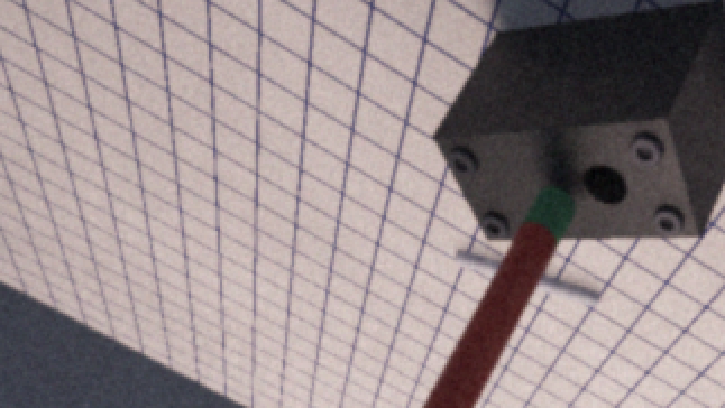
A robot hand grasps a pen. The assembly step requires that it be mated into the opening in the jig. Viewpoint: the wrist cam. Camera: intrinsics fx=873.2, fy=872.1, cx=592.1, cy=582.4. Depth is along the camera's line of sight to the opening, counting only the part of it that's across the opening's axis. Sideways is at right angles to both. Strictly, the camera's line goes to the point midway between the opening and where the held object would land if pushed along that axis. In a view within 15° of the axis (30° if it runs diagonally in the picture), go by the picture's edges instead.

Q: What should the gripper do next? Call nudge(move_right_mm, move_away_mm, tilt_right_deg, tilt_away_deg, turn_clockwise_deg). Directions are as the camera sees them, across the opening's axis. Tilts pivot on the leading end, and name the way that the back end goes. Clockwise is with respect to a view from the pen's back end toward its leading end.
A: nudge(6.9, -7.0, 0, -1, 0)
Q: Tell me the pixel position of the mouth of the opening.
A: (605, 184)
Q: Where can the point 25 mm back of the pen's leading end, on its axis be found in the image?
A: (510, 291)
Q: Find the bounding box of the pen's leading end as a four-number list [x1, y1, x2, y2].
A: [544, 186, 573, 212]
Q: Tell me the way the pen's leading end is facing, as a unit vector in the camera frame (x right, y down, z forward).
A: [0.36, -0.86, 0.36]
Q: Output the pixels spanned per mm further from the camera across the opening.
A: 3.8
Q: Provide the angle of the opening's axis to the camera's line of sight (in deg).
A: 45°
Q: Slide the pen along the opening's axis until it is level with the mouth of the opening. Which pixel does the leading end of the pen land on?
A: (564, 189)
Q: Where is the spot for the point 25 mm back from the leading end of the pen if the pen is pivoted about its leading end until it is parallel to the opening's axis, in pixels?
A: (512, 290)
